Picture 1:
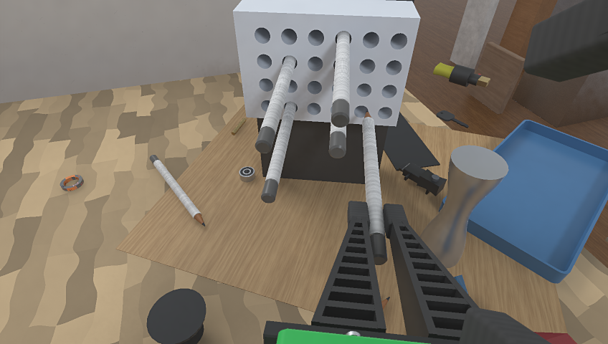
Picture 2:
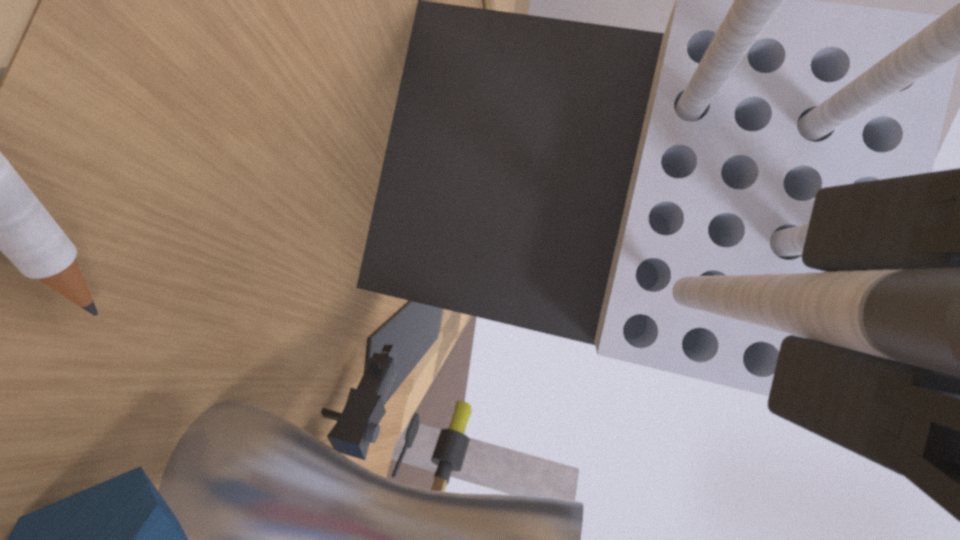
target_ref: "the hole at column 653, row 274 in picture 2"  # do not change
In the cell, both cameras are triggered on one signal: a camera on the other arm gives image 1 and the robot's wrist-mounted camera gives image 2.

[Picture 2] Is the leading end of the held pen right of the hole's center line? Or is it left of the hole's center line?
right
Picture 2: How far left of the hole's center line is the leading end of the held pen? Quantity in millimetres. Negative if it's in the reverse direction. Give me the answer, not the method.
-6.6
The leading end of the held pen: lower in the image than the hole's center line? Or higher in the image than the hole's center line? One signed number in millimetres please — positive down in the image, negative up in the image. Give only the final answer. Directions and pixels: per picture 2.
5.3
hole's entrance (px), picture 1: x=361, y=111
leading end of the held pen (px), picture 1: x=367, y=110
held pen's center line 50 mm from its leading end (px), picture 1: x=370, y=148
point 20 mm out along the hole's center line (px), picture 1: x=361, y=124
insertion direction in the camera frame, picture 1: [0.10, -0.66, 0.74]
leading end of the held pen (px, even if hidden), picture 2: x=678, y=290
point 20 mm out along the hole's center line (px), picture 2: x=661, y=274
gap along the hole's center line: 10.4 mm
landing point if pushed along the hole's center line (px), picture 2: x=673, y=290
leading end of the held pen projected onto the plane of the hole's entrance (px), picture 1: x=366, y=104
